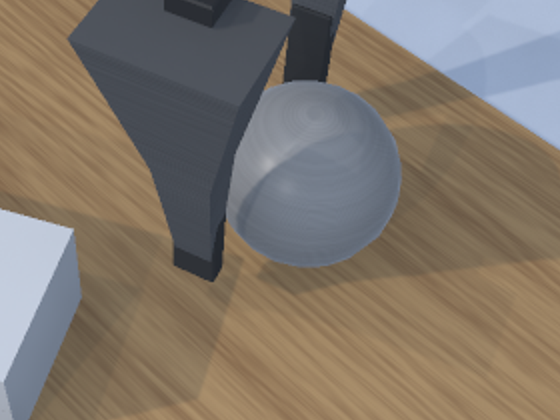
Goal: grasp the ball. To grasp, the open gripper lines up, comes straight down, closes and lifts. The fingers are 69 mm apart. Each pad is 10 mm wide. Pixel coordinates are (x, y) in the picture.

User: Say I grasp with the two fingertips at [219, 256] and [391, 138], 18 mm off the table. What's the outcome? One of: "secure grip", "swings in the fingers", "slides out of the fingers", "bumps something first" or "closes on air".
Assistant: secure grip
